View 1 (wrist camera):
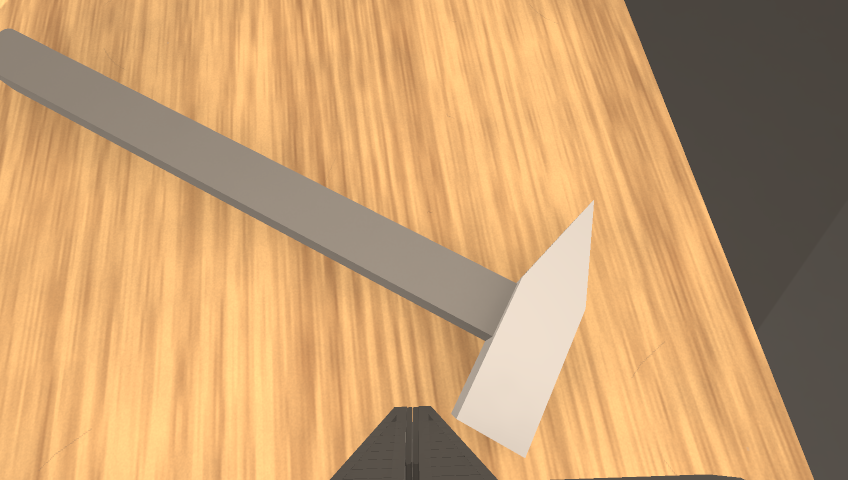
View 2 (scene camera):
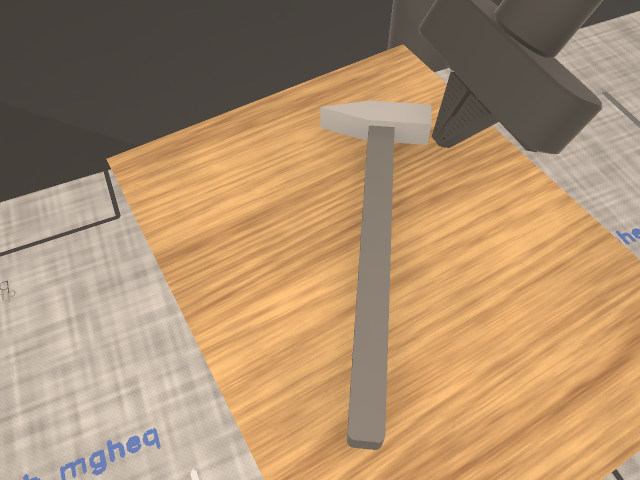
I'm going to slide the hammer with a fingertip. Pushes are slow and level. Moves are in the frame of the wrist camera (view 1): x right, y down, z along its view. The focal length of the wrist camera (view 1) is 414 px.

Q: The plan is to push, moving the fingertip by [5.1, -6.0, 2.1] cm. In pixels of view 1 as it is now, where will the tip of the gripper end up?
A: [554, 234]

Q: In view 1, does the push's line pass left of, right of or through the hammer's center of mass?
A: Right of it

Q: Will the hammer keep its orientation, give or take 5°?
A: No

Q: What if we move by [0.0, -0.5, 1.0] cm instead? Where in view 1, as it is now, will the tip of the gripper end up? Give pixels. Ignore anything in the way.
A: [413, 396]
